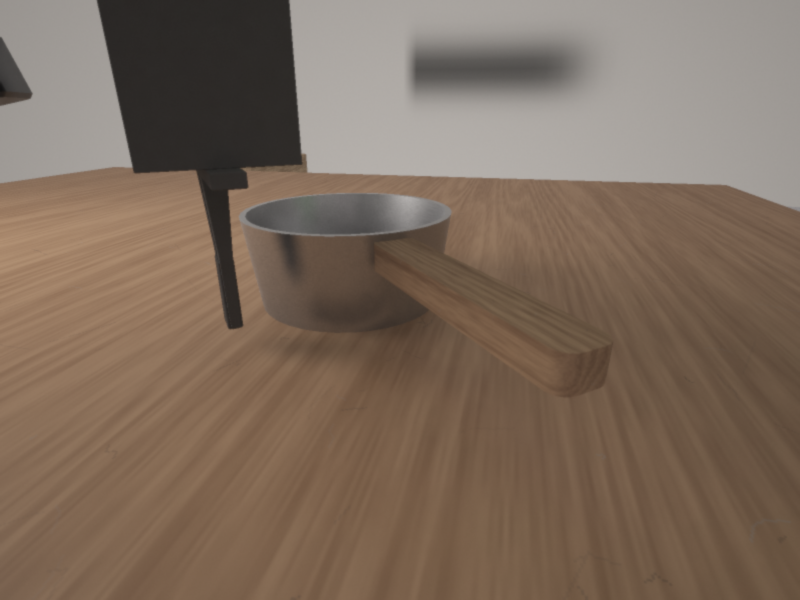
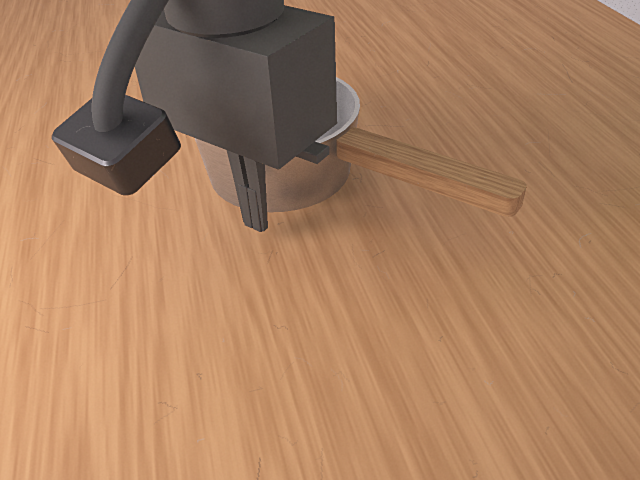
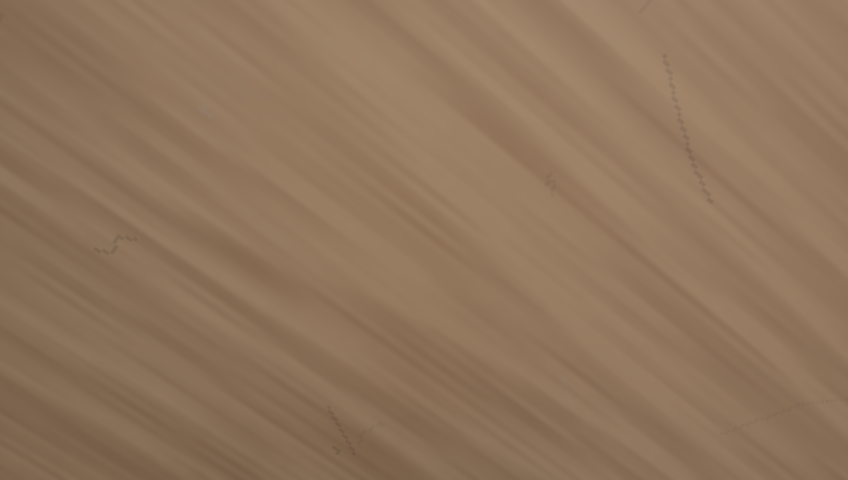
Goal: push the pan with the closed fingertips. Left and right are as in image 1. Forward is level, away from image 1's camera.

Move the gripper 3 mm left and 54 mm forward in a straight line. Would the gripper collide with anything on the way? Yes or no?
Yes
